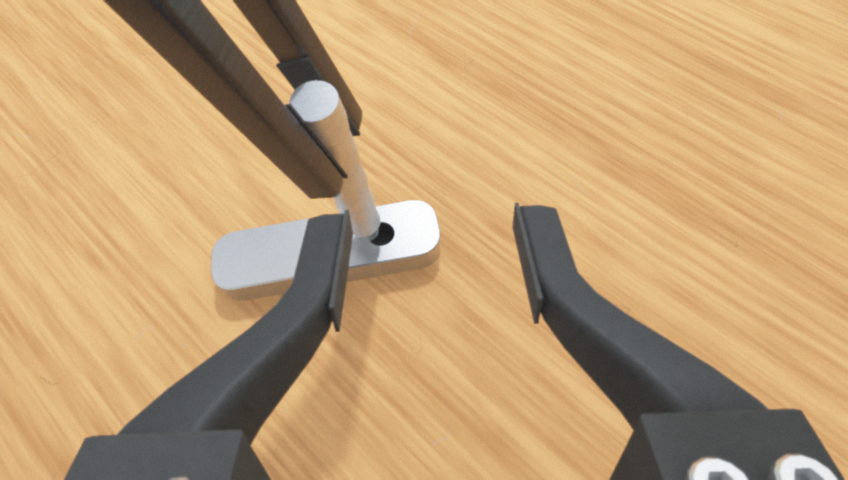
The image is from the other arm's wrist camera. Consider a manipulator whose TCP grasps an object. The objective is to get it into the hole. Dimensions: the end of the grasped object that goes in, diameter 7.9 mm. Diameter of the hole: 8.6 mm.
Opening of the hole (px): x=381, y=233
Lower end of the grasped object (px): x=367, y=230
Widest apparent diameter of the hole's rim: 26 px
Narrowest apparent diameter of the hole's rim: 22 px
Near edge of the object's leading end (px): x=370, y=241
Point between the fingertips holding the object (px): x=340, y=156
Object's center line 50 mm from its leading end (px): x=333, y=147

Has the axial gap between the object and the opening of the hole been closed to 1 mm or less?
Yes
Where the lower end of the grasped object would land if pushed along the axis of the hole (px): x=367, y=231

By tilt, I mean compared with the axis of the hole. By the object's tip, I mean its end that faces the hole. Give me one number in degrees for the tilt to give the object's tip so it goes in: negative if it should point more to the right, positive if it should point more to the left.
+2°

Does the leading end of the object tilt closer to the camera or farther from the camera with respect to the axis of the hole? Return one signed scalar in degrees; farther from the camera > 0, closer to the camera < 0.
5

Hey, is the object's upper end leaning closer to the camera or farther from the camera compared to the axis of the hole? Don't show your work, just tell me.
Closer

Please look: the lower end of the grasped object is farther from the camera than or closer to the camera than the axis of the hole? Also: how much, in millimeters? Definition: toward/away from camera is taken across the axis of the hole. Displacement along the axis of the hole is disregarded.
Farther, 2.1 mm
